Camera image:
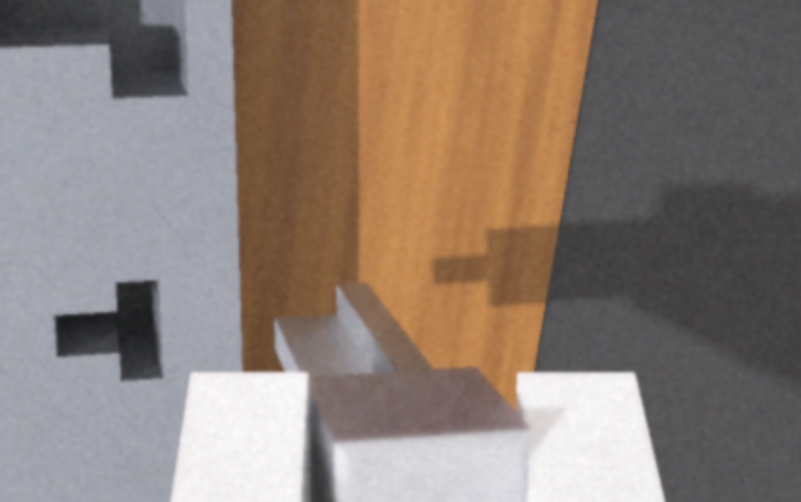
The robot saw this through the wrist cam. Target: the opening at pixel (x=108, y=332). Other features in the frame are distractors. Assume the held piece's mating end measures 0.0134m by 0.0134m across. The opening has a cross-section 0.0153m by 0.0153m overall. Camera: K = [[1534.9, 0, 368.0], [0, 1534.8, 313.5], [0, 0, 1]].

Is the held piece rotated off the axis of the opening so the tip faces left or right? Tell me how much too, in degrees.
0 deg
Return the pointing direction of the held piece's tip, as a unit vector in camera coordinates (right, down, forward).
[-0.17, -0.23, 0.96]
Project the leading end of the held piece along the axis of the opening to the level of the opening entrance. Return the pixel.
(311, 310)
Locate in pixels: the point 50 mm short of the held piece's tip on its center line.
(382, 438)
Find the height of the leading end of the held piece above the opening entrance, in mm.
9.5 mm
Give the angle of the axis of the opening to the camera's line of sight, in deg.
18 deg
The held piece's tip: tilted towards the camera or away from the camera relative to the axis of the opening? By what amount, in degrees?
Away, 4 deg
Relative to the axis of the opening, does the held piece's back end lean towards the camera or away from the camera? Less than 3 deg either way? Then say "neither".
Towards
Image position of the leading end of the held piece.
(321, 330)
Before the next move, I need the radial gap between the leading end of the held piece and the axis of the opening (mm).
30.1 mm
